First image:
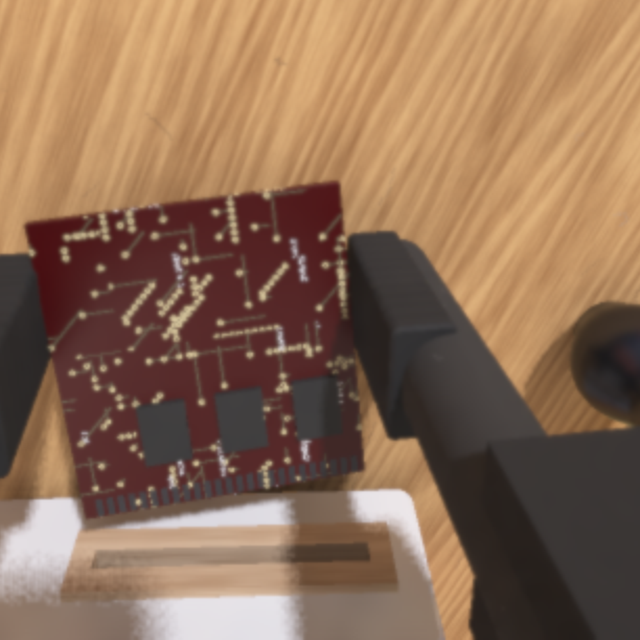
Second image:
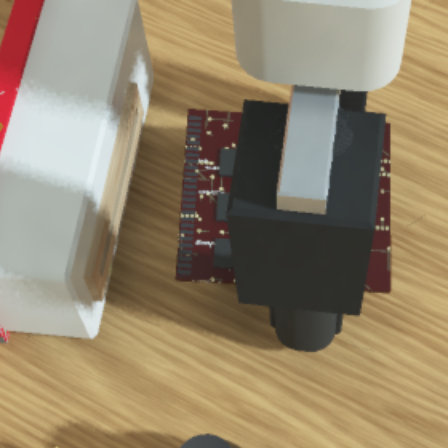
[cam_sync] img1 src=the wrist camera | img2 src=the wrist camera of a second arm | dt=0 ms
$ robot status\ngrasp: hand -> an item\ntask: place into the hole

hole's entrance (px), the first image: (231, 555)
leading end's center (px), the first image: (228, 492)
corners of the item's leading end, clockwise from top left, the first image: (91, 512), (360, 466), (361, 472), (89, 519)
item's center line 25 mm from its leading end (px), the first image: (211, 376)
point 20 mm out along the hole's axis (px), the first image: (228, 478)
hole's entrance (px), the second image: (120, 189)
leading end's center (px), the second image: (181, 192)
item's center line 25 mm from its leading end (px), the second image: (271, 198)
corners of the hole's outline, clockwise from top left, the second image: (136, 106), (138, 115), (102, 278), (99, 271)
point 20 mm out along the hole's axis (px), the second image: (190, 195)
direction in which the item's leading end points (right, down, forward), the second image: [-1.00, -0.05, -0.06]
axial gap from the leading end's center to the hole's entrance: 18 mm
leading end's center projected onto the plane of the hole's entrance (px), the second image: (119, 186)
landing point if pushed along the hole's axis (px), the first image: (231, 560)
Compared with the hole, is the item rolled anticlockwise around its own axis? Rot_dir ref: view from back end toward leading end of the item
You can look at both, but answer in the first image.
yes
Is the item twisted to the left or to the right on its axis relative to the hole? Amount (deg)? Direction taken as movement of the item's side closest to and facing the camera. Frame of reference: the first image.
5.5° right
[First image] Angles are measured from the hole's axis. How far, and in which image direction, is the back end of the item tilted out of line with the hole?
4.7° to the left
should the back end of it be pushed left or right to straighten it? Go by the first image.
right
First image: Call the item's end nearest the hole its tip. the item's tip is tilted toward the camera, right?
yes
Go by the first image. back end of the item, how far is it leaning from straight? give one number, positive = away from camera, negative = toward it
+6.1°
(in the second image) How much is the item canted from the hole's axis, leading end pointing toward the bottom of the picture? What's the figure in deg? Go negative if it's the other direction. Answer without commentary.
1.2
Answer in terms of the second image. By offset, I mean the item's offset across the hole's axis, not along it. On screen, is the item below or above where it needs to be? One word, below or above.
above
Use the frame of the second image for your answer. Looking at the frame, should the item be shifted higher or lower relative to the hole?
Lower
